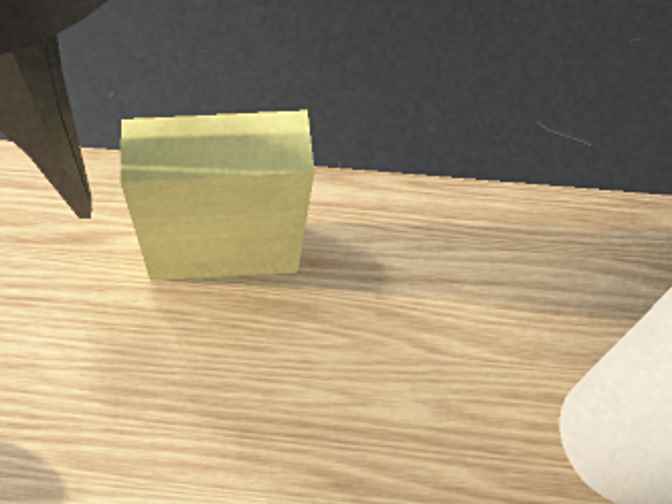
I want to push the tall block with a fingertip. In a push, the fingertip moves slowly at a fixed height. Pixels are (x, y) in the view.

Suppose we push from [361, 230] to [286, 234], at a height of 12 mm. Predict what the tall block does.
It slides along with almost no turn.
